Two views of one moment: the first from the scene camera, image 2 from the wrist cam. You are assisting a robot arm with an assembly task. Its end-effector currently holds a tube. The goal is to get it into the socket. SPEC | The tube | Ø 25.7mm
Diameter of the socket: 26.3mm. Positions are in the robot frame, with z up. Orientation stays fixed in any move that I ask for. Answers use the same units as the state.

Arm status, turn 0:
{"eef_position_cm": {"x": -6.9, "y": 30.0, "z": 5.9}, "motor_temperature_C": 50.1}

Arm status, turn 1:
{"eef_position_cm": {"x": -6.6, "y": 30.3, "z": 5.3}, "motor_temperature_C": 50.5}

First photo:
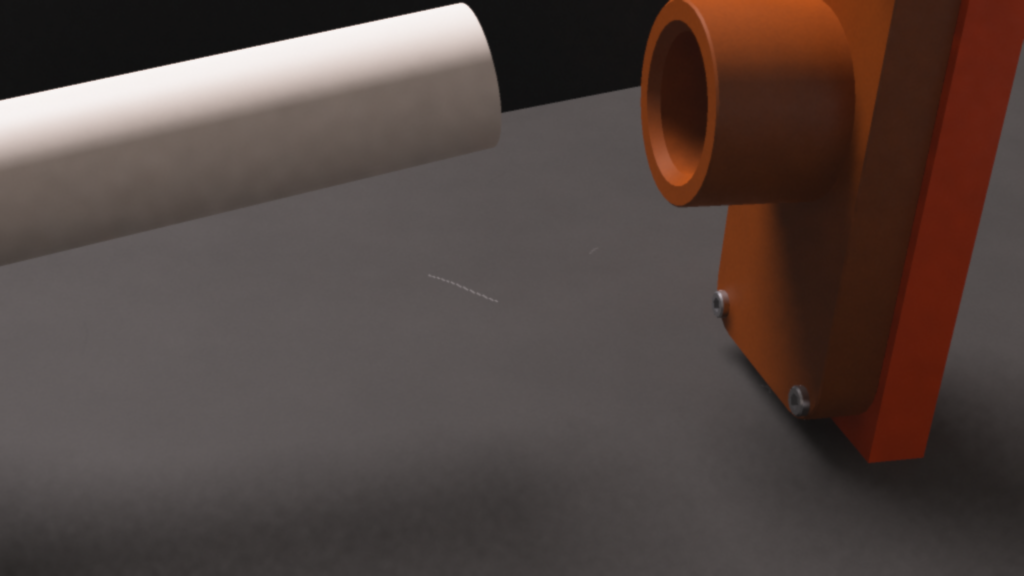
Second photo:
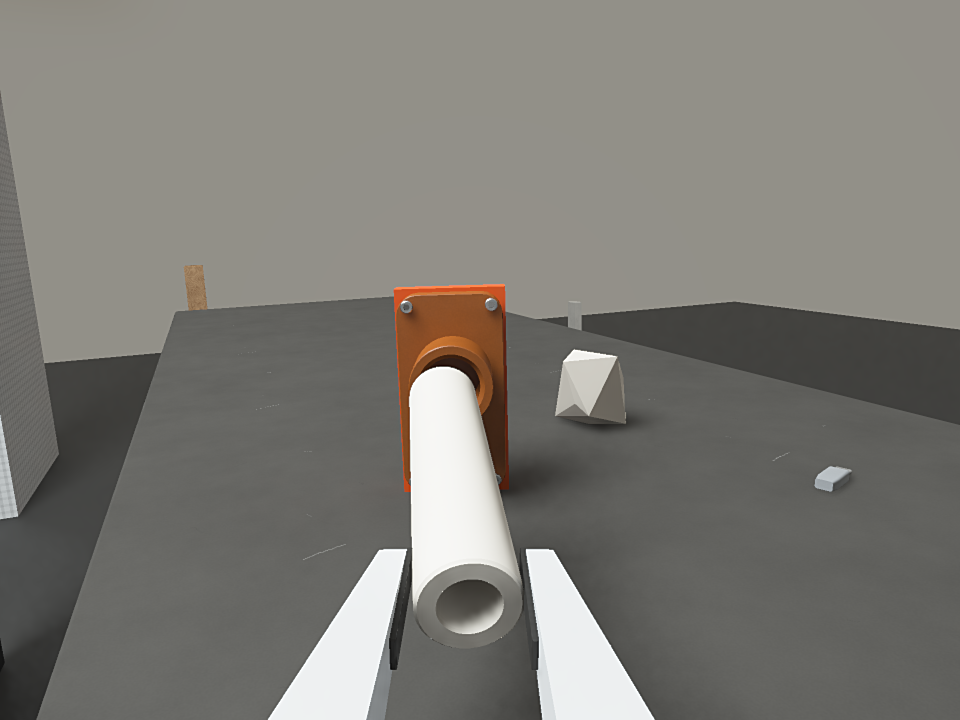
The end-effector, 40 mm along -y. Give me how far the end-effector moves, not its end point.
{"x": 0.0, "y": -4.0, "z": 0.0}
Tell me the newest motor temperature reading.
50.5 C
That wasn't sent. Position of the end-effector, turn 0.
{"x": -6.9, "y": 30.0, "z": 5.9}
